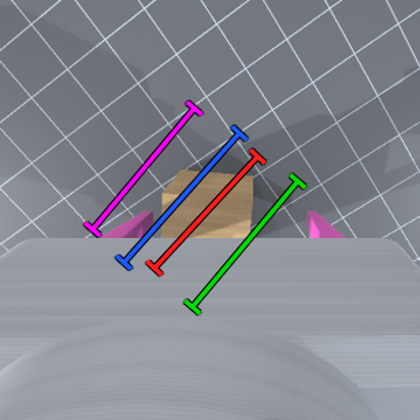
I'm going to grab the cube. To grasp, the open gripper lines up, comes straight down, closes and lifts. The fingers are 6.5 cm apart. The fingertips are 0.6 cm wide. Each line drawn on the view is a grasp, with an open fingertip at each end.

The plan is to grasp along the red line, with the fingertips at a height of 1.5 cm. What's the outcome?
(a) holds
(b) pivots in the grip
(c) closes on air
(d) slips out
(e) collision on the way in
a
